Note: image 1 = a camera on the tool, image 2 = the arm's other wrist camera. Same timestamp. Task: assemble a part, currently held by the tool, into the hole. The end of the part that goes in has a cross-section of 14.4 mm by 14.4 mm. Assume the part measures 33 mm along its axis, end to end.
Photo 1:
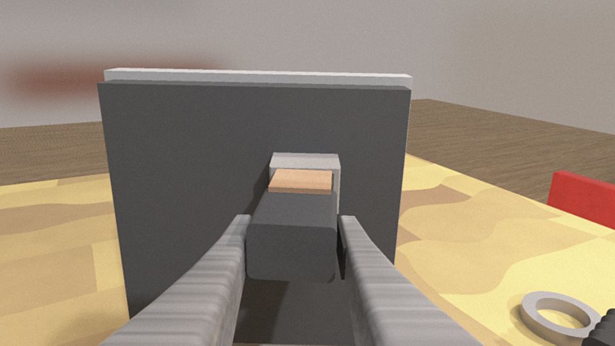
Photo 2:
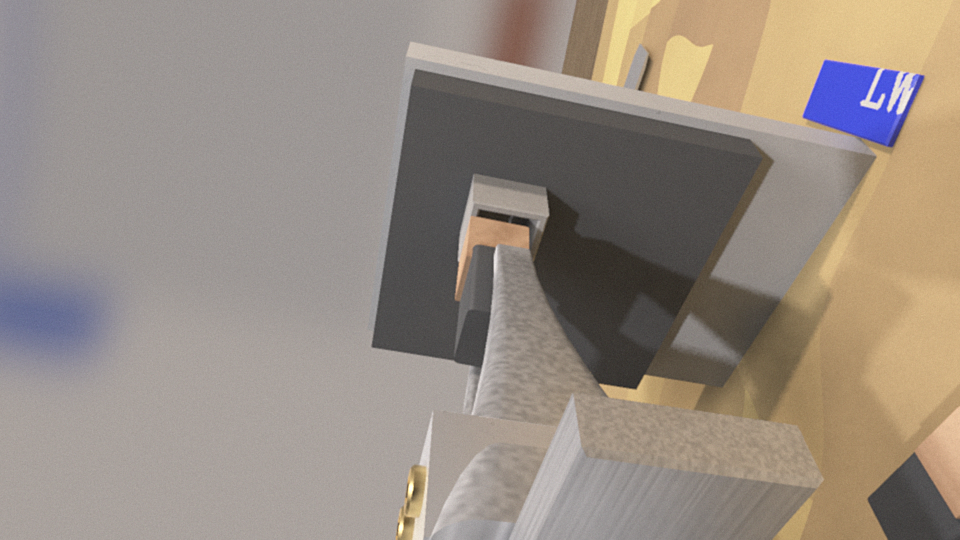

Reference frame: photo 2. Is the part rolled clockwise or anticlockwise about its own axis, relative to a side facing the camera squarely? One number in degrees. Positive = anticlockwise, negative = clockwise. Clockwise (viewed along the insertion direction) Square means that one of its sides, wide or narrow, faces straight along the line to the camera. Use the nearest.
-10
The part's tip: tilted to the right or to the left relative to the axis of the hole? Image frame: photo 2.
Right
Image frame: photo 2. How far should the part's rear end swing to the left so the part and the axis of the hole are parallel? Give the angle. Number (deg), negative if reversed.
-2
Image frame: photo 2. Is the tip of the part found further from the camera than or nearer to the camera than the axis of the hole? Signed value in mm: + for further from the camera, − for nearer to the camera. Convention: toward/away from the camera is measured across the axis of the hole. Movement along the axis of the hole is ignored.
-0.4
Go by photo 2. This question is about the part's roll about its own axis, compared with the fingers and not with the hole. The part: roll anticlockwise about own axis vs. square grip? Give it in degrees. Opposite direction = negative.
0
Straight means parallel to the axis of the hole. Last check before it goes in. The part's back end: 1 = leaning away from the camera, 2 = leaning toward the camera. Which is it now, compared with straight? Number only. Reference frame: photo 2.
1
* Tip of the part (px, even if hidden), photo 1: [304, 194]
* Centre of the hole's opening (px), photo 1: [304, 200]
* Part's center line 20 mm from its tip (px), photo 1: [297, 225]
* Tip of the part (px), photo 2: [493, 242]
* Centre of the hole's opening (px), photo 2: [502, 239]
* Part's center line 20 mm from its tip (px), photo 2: [490, 298]
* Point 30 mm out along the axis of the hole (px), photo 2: [503, 321]
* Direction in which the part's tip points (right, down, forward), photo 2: [0.05, -0.66, 0.75]
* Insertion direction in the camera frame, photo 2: [0.02, -0.62, 0.78]
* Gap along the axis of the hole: 1.7 mm
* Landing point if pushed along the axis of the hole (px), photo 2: [493, 238]
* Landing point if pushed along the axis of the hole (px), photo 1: [304, 192]
